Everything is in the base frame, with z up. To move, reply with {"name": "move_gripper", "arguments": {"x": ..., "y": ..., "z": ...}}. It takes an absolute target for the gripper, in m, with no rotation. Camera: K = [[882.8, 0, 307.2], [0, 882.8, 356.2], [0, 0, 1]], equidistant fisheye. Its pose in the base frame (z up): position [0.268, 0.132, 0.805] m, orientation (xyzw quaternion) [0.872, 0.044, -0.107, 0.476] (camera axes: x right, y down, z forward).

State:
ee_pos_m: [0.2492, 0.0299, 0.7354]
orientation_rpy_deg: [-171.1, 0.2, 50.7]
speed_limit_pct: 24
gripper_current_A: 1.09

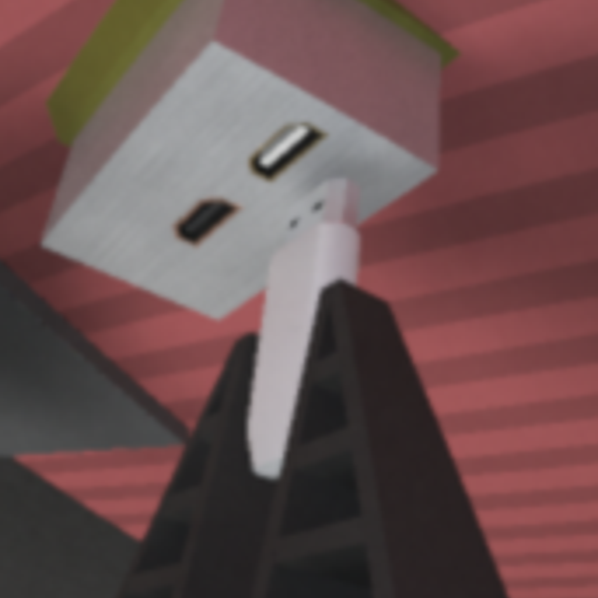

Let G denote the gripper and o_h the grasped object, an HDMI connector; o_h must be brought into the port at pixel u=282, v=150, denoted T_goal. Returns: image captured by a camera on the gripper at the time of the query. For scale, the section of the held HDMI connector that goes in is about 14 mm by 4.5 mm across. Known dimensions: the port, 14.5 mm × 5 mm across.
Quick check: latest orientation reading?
[-171.1, 0.2, 50.7]
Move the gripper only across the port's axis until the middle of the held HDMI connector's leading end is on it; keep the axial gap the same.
{"name": "move_gripper", "arguments": {"x": 0.2434, "y": 0.0362, "z": 0.7367}}
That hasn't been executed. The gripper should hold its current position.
{"name": "move_gripper", "arguments": {"x": 0.2492, "y": 0.0299, "z": 0.7354}}
